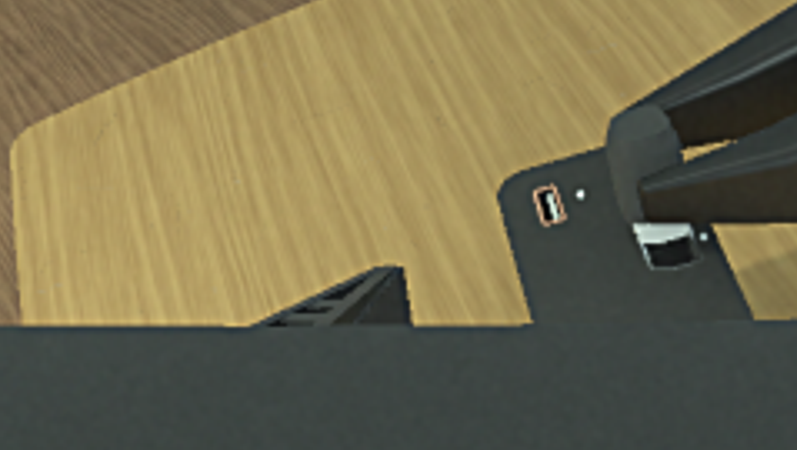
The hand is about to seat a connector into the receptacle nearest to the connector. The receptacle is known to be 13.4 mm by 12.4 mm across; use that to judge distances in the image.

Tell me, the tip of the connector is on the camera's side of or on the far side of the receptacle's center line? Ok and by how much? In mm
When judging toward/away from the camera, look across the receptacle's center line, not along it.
Camera's side, 0.4 mm
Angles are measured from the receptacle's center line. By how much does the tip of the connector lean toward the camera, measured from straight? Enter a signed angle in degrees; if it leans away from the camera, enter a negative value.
9°
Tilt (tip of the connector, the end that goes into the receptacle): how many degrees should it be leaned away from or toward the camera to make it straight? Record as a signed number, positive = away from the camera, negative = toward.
9°
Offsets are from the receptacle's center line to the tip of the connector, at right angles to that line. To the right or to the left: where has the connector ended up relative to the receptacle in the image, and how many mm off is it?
To the left, 2.0 mm
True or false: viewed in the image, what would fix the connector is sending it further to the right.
True
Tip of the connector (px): [658, 226]
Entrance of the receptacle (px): [670, 247]
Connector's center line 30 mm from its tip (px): [639, 129]
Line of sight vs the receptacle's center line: 42 deg
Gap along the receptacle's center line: 9.1 mm
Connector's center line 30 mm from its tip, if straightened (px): [643, 140]
